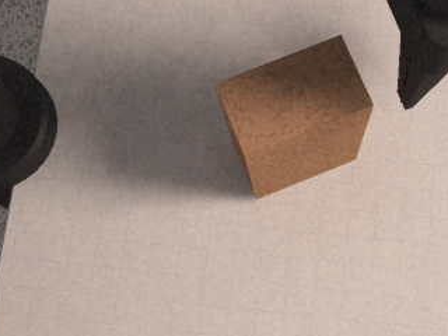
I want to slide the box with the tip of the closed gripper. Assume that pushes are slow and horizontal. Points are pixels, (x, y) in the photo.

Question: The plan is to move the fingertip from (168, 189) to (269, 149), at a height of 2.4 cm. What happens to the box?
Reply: It slides along with almost no turn.
